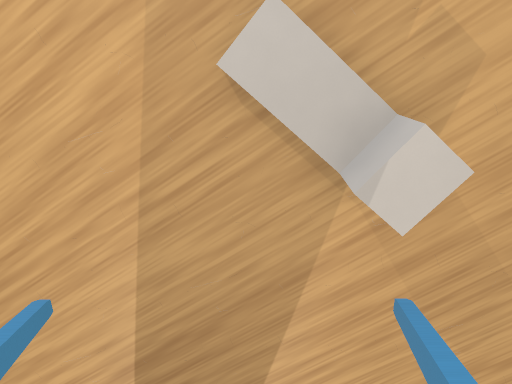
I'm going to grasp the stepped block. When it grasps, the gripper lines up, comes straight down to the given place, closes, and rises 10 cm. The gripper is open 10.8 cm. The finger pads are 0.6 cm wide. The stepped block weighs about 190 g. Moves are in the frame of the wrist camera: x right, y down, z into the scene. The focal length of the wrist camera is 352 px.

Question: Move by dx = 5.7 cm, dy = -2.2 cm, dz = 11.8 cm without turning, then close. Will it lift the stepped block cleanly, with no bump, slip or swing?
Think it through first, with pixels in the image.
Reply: Open fingertips: (244, 213) and (410, 212)
Their height above the table: 4.2 cm
Way in: a finger hits the stepped block at (421, 218).
Answer: No
